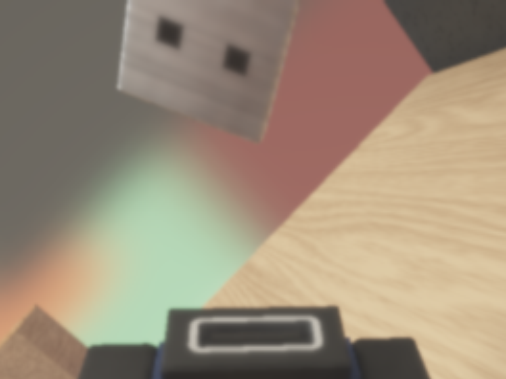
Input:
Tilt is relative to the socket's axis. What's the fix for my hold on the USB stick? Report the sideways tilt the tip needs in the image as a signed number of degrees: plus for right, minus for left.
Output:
16°
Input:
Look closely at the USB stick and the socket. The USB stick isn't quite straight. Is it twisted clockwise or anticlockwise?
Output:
clockwise
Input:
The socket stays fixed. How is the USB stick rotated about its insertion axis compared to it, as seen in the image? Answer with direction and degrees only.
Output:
clockwise 10 degrees
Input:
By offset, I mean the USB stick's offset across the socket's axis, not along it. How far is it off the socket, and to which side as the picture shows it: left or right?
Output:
4.2 mm to the left
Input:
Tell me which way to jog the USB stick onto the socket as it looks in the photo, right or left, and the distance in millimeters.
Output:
Right, 4.2 millimeters
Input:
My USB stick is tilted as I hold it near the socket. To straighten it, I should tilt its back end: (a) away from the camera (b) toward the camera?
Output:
a
